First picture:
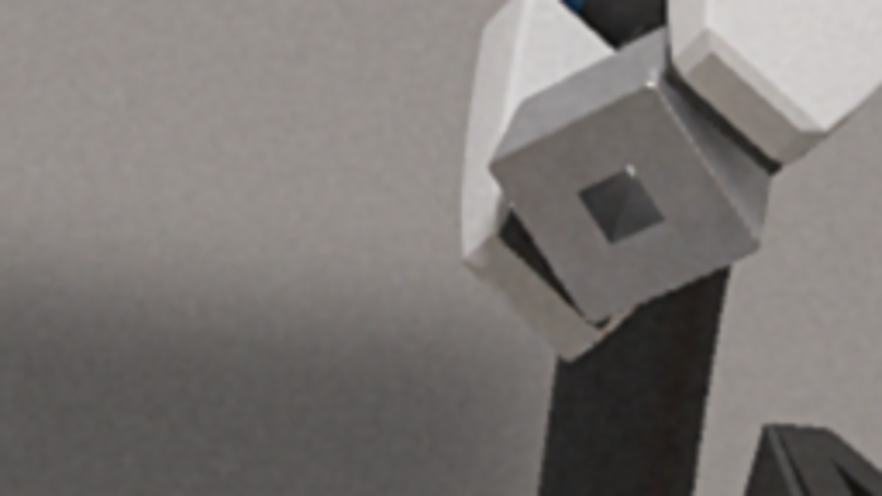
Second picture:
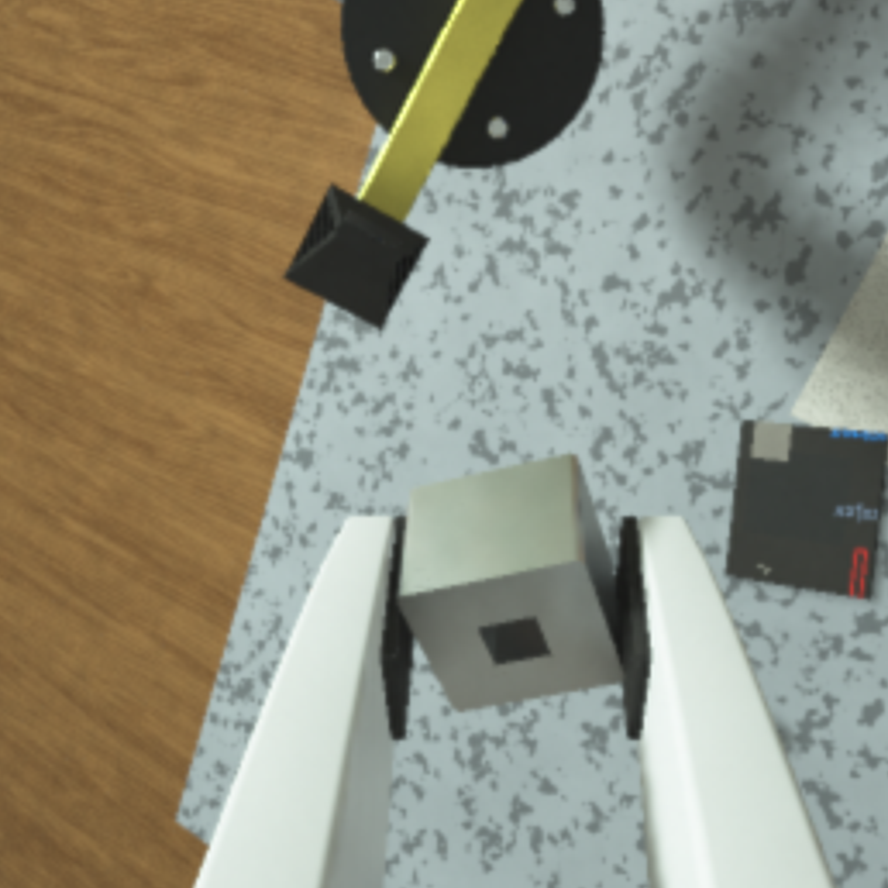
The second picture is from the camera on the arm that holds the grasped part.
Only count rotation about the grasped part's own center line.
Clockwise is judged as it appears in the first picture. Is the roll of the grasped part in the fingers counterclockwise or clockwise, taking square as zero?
Clockwise
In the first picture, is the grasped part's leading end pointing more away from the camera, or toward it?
Toward
